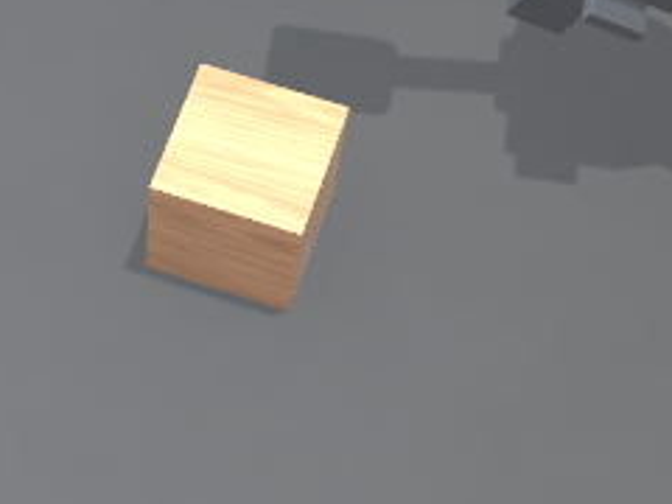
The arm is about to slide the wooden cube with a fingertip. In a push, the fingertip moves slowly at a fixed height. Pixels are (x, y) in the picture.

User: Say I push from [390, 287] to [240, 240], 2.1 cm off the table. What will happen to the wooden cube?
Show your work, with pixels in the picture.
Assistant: In the picture, it goes mostly left.
The center of mass is at [245, 188]. Projected to the push's height, it's at [244, 197].
The push's line passes below the center of mass.
Pushing left, below the center of mass, turns it clockwise.
Answer: It slides, and turns clockwise by about 30° (seen from above).
